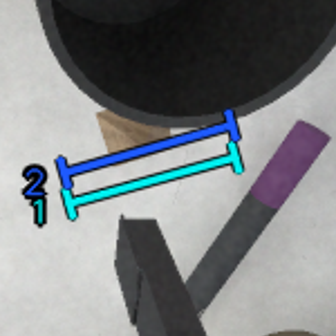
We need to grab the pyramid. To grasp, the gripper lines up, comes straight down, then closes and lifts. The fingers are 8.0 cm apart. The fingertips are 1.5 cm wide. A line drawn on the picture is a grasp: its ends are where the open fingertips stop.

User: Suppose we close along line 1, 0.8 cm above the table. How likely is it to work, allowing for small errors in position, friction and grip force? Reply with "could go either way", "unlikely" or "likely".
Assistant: unlikely
